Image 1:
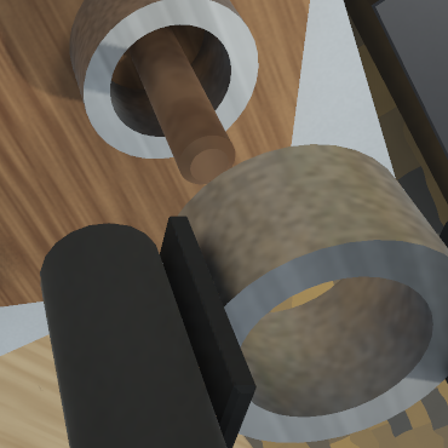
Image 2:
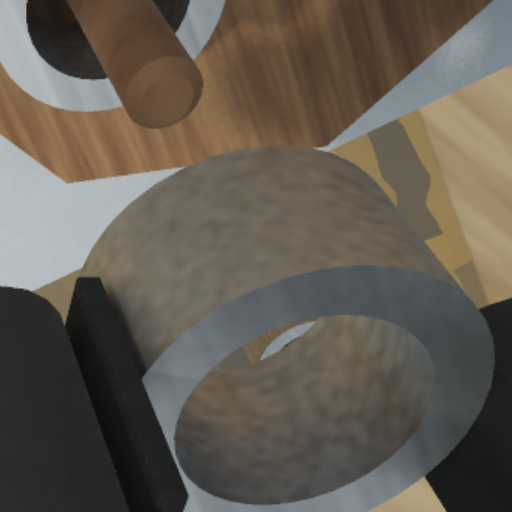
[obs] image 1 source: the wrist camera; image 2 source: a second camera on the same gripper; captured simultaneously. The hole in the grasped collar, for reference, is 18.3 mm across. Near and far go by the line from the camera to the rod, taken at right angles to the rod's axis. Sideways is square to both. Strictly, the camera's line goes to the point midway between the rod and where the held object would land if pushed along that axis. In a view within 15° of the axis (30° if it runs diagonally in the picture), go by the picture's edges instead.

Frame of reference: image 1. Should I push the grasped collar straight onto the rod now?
Yes. It's lined up and straight, so guide it straight on.
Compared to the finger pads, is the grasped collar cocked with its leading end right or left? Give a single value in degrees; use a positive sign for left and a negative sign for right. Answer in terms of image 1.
0
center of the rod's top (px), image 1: (209, 165)
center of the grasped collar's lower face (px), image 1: (280, 249)
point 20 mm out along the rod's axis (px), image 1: (253, 258)
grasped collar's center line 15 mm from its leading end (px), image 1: (329, 344)
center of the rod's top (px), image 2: (167, 99)
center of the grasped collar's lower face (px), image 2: (231, 287)
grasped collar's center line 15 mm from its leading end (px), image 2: (297, 408)
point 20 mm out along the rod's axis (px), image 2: (235, 211)
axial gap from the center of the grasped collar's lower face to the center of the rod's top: 24.4 mm
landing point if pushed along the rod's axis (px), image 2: (151, 142)
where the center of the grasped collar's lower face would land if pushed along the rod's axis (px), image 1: (220, 135)
